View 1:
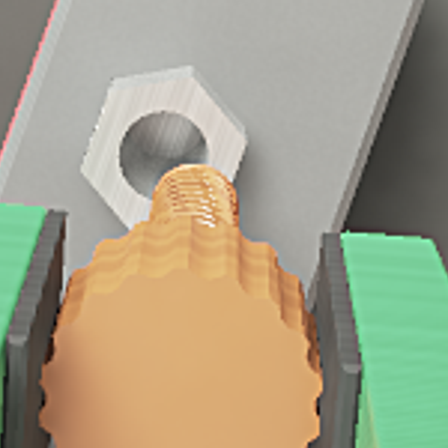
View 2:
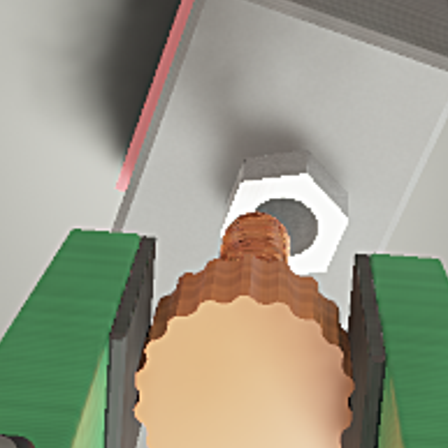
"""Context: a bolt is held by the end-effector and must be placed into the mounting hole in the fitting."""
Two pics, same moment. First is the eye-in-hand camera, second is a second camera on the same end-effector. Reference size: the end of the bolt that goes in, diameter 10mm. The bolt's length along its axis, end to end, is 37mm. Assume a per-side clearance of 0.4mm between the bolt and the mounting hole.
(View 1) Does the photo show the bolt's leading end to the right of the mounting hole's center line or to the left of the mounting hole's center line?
Right
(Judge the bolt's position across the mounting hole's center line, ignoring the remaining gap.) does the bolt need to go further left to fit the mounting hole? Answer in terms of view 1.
yes
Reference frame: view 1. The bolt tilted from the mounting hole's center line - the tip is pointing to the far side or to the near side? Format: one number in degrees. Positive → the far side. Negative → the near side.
-9
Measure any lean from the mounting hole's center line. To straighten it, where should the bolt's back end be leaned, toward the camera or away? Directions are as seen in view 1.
It should be leaned toward the camera.
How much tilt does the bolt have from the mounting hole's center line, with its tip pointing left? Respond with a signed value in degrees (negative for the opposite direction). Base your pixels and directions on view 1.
-2
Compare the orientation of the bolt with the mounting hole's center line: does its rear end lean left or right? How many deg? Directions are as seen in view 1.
Left, 2°
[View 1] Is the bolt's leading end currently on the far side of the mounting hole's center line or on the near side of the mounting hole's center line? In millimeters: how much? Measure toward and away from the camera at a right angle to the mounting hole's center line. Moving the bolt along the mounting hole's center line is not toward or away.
Far side, 3.0 mm
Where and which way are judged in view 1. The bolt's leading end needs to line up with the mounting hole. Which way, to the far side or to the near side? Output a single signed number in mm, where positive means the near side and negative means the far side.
3.0
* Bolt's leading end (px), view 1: [195, 202]
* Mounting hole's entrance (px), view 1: [163, 156]
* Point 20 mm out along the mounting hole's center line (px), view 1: [159, 207]
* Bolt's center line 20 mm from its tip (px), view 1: [188, 296]
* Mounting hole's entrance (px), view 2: [283, 227]
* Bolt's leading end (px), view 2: [255, 241]
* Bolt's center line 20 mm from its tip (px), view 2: [249, 315]
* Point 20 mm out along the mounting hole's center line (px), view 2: [277, 314]
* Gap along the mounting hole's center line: 8.3 mm
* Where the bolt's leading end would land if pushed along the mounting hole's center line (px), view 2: [259, 209]
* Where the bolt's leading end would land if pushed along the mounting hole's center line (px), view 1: [194, 181]
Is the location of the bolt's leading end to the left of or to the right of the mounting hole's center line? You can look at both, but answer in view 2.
Left
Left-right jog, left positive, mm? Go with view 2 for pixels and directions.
-4.0 mm
